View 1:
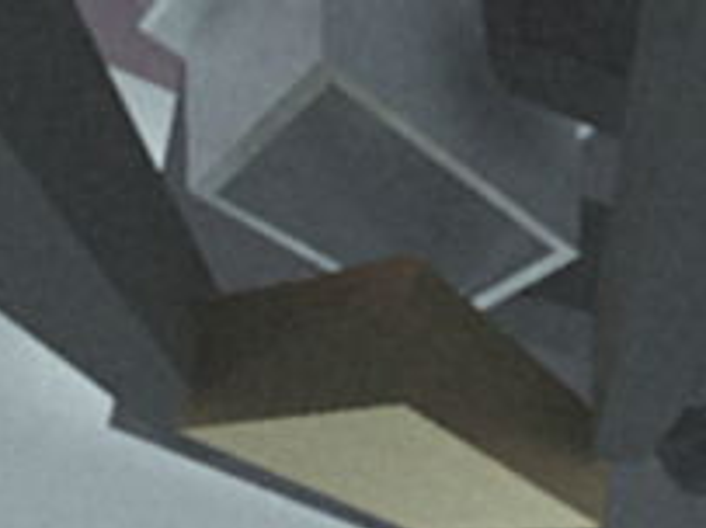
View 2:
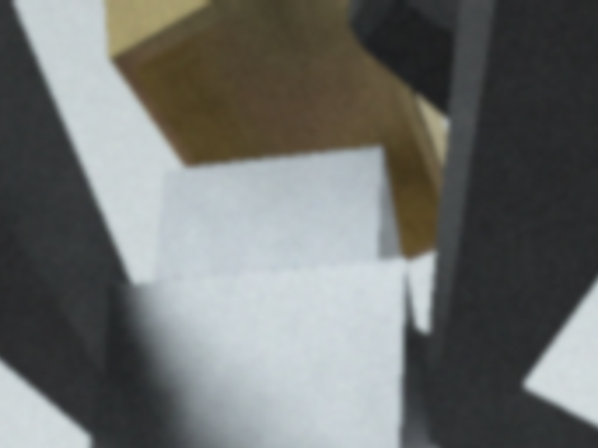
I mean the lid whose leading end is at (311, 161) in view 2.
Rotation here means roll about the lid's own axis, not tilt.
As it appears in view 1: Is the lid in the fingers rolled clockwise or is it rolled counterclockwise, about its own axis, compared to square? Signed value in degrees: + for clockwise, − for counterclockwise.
-31

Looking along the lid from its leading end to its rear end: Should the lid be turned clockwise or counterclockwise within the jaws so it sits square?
Counterclockwise

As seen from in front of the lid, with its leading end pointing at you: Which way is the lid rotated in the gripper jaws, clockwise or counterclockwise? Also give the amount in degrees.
Clockwise, 31°

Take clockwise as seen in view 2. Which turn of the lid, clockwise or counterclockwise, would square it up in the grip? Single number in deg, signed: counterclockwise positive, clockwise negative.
31
